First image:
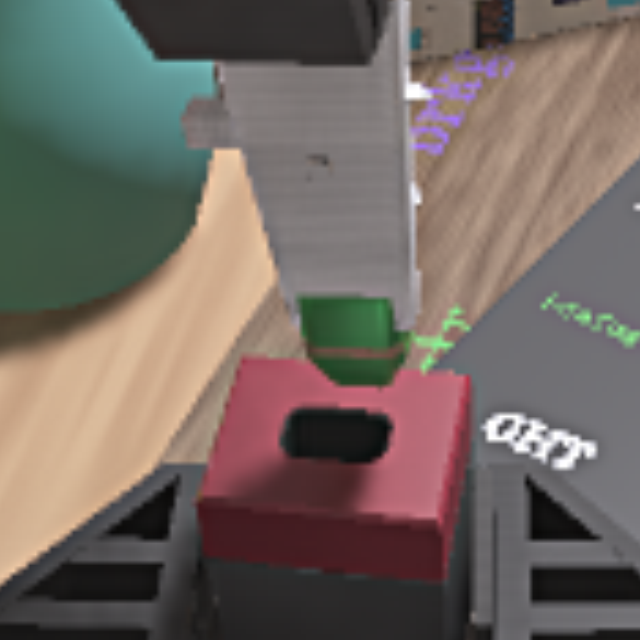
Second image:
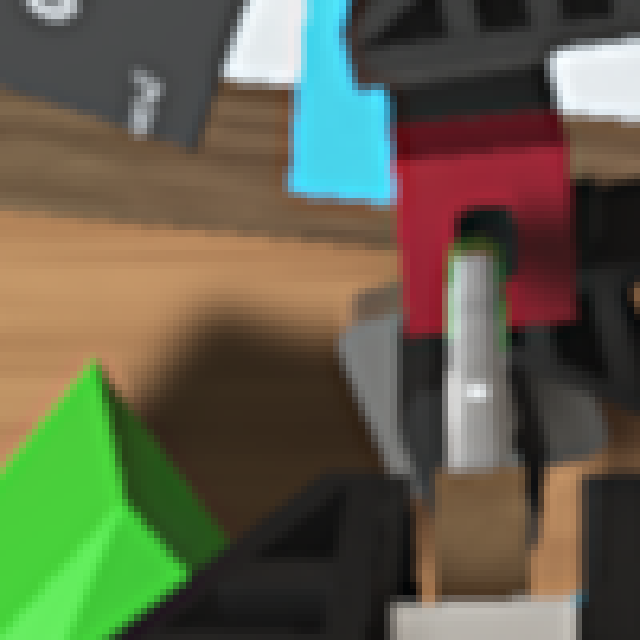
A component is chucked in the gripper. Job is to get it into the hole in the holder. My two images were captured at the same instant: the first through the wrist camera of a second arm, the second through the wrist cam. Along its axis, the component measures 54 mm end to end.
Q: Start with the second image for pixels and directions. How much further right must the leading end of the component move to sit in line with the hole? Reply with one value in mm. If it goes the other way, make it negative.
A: +1.1

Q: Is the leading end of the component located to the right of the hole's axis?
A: no

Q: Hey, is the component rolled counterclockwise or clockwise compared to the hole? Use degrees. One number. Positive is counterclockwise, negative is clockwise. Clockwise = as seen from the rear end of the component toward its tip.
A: -1

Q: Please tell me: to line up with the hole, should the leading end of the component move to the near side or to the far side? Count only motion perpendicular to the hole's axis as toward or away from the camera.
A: far side

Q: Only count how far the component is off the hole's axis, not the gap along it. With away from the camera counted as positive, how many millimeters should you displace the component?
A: 2.1 mm

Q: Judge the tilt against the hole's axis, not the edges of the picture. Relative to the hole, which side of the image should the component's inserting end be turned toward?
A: Left

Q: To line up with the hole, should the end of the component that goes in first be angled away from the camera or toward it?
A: away

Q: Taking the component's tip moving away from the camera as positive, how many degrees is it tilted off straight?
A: -5°

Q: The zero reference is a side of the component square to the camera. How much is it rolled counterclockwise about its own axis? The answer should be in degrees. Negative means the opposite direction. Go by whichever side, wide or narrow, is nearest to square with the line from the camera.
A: +1

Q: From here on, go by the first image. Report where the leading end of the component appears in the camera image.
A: (364, 373)

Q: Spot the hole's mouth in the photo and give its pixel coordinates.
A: (336, 433)

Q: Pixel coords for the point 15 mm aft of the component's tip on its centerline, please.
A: (334, 195)

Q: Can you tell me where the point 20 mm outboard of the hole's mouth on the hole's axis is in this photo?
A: (314, 214)

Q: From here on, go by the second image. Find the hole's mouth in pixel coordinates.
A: (487, 245)

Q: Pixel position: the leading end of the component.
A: (475, 259)

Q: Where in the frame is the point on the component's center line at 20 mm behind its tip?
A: (480, 430)

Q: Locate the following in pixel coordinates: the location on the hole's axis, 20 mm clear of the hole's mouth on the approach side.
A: (508, 391)

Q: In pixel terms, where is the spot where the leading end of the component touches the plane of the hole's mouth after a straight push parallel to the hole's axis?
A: (470, 225)

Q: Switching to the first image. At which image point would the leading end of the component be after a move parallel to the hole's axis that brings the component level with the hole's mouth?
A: (368, 424)
